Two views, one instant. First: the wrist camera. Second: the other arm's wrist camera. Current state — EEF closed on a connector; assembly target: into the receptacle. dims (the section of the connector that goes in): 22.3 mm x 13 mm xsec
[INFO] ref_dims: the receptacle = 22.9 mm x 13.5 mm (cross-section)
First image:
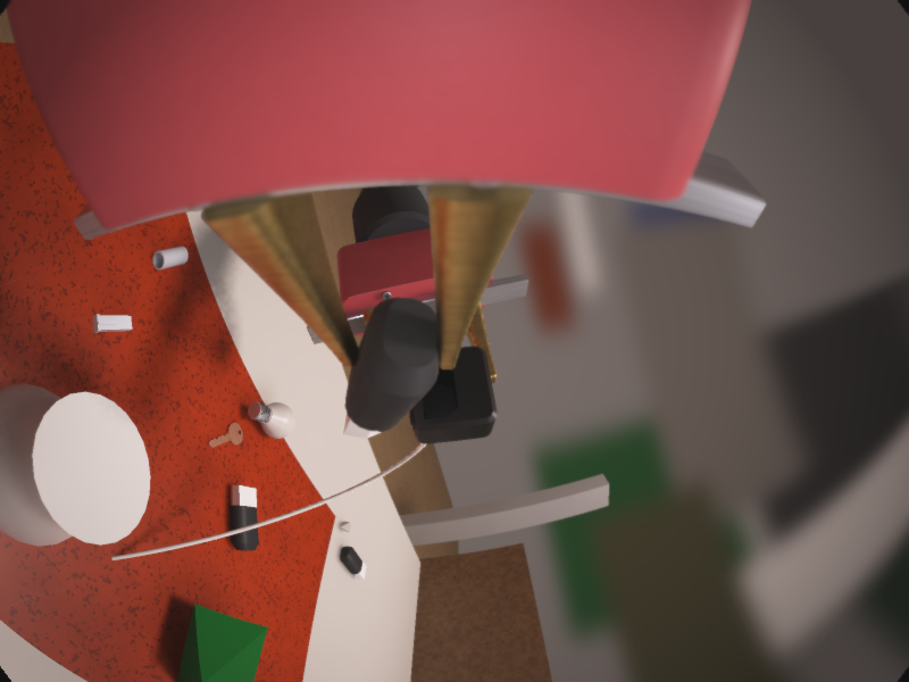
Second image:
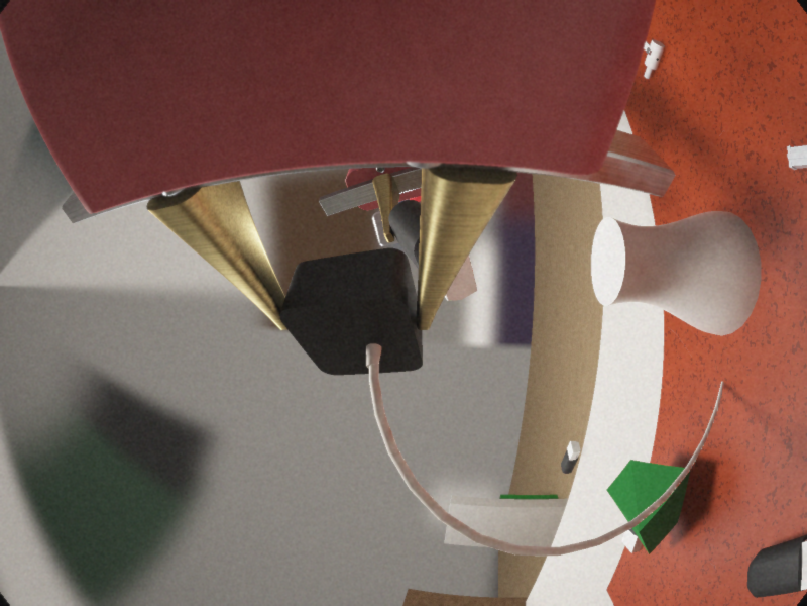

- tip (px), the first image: (366, 407)
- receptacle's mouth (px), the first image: (439, 390)
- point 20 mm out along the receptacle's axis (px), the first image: (437, 366)
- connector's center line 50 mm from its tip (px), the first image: (406, 339)
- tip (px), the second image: (458, 279)
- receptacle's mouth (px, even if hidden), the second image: (378, 296)
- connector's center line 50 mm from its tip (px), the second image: (408, 222)
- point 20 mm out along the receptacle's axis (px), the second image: (382, 255)
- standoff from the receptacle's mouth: 13.5 mm
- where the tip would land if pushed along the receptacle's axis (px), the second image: (462, 307)
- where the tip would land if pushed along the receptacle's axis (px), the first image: (373, 421)
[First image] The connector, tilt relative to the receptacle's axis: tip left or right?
left
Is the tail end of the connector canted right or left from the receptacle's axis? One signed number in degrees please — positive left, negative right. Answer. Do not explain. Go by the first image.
-21
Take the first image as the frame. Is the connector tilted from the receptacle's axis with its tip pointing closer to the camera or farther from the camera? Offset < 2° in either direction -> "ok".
farther
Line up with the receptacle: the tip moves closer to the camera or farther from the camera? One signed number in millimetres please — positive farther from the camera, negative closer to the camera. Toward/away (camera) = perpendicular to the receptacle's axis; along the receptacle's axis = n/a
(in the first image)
4.6
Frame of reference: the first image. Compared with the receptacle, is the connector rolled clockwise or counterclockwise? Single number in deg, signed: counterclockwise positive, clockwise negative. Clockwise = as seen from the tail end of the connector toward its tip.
-8
